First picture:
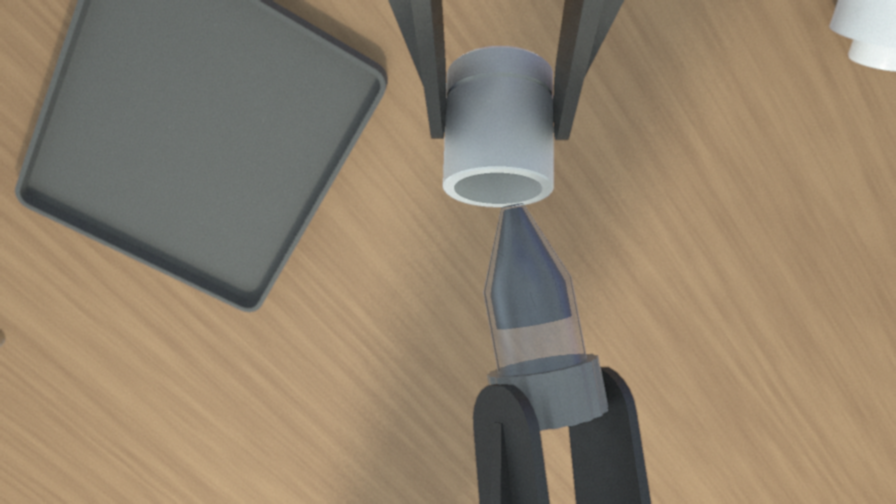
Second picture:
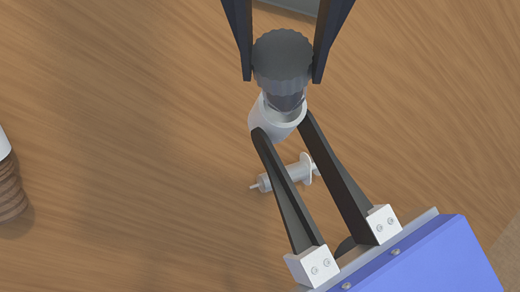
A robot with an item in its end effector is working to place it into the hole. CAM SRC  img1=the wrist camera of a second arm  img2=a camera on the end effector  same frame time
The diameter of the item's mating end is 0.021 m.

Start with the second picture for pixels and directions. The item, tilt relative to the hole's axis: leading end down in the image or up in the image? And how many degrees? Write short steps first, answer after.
Leading end at [285, 110]
50 mm back along its center line: [281, 54]
If it were straight, that would be at [318, 67]
The difference has a component of 12.4 px up in the image
At about 2.19 px/mm, that's 12.4 / 2.19 = 5.7 mm
Its rear end leans asin(5.7 / 50) = 7° that way, so its leading end points down in the image
=> 7° down

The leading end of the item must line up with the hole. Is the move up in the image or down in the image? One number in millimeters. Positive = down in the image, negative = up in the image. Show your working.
Leading end at [285, 110], hole at [283, 103]
Gap along the axis ≈ 6.0 mm
Pushed straight in, it lands at [282, 114]
Its miss has a component of 10.8 px down in the image
Scale that way ≈ 1.75 px/mm
Offset = 10.8 / 1.75 = 6.2 mm
=> -6.2

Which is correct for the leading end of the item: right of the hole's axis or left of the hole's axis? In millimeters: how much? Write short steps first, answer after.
Leading end at [285, 110], hole at [283, 103]
Gap along the axis ≈ 6.0 mm
Pushed straight in, it lands at [282, 114]
Its miss has a component of 0.4 px left
Scale that way ≈ 1.82 px/mm
Offset = 0.4 / 1.82 = 0.2 mm
=> 0.2 mm left
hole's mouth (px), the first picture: [498, 189]
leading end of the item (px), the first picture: [512, 205]
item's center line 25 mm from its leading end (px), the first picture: [531, 309]
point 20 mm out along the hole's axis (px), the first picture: [496, 268]
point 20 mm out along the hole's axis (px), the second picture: [293, 88]
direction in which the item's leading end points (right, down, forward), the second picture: [0.09, 0.39, 0.92]
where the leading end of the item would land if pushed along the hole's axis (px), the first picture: [512, 181]
